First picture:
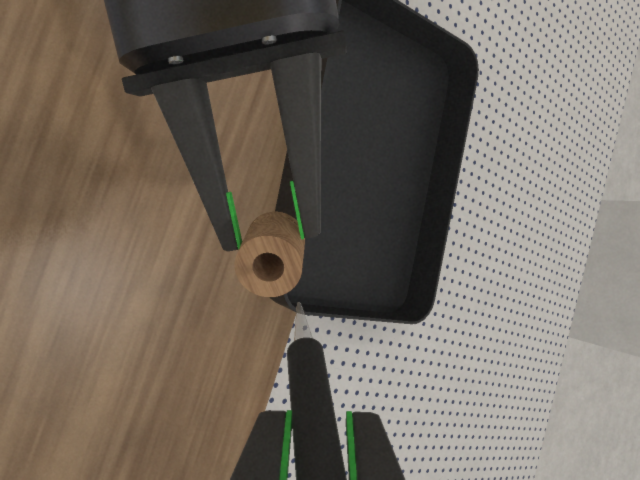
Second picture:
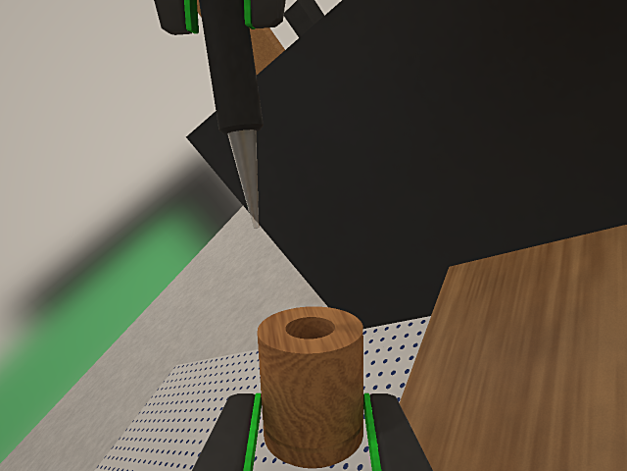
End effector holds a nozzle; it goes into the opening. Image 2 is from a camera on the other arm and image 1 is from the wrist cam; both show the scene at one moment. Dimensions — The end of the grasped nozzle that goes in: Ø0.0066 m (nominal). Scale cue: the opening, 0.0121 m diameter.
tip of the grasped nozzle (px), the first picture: (298, 303)
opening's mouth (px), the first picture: (268, 267)
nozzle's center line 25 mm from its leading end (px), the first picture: (305, 355)
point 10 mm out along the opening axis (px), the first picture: (265, 279)
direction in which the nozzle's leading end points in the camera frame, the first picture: [-0.11, -0.45, 0.89]
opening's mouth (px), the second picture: (310, 327)
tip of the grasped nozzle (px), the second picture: (256, 227)
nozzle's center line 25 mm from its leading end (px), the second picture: (240, 122)
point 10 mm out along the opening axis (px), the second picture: (308, 288)
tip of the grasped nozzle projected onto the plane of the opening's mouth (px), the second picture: (261, 321)
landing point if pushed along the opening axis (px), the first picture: (302, 271)
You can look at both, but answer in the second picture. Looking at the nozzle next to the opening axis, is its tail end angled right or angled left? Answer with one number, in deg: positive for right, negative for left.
-5
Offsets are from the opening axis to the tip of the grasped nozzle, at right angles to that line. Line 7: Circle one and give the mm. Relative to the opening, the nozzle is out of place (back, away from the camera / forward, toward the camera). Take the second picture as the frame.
Back, away from the camera, 5 mm
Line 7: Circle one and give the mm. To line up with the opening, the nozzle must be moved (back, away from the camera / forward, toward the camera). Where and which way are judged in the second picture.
Forward, toward the camera, 5 mm
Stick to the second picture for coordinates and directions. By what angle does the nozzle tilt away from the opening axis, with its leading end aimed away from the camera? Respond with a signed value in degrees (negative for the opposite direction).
-7
